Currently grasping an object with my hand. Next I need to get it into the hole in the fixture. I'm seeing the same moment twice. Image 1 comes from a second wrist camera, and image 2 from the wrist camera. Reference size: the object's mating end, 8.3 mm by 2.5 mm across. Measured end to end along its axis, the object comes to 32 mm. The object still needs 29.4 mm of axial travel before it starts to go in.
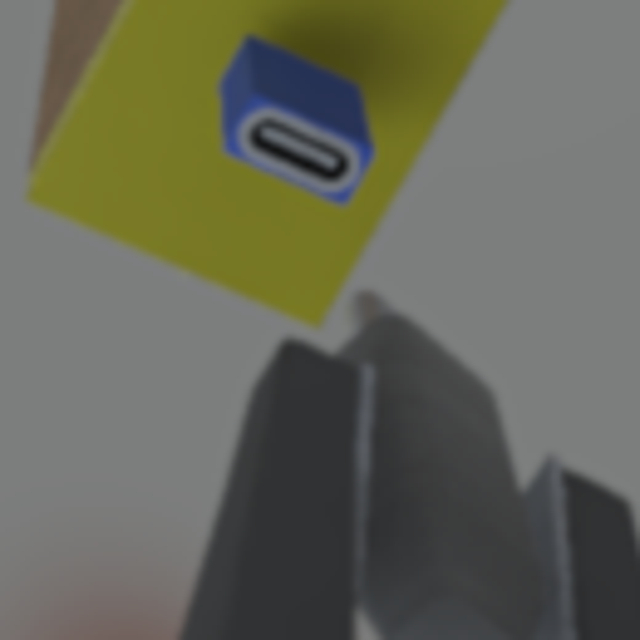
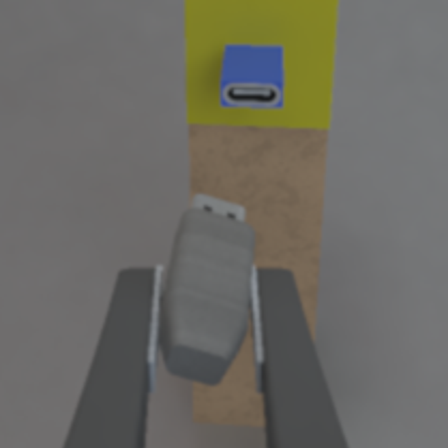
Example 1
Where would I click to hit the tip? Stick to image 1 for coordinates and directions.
(394, 330)
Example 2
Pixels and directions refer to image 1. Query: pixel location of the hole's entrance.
(299, 150)
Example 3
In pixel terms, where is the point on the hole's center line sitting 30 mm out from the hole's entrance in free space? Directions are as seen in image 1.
(327, 335)
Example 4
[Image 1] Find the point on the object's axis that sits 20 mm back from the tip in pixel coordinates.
(430, 514)
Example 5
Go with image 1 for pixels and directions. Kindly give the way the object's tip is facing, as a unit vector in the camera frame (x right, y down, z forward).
[-0.13, -0.29, 0.95]
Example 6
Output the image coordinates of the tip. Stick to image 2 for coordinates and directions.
(219, 205)
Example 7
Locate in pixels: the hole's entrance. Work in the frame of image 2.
(251, 94)
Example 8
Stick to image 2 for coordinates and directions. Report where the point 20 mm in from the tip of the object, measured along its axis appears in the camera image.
(206, 296)
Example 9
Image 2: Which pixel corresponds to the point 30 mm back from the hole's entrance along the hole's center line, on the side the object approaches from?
(245, 198)
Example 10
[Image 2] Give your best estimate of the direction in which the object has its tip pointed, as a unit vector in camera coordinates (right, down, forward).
[0.10, -0.40, 0.91]
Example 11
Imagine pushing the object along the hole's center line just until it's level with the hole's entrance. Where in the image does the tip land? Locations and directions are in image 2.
(229, 103)
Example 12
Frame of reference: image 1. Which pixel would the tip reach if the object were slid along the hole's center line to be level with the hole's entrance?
(355, 150)
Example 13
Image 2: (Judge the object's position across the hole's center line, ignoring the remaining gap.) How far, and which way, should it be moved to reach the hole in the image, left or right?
4.0 mm right
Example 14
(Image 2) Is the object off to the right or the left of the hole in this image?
The left
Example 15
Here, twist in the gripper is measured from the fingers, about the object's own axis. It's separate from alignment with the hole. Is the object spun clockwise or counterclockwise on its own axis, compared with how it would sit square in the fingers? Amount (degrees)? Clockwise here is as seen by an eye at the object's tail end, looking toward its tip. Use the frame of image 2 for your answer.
17° clockwise
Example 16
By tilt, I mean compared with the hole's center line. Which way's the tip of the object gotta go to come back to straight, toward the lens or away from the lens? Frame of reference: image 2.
Toward
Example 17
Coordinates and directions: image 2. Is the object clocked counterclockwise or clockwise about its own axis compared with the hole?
Clockwise
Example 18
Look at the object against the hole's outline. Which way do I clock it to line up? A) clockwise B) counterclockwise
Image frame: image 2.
B
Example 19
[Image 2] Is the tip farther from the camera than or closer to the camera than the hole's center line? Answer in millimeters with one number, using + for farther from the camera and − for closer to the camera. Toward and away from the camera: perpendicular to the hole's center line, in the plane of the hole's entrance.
+2.2
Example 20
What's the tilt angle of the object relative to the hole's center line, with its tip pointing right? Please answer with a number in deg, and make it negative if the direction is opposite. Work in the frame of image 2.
+1
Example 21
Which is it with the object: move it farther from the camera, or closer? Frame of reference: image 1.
Move it closer to the camera, 0.9 mm.
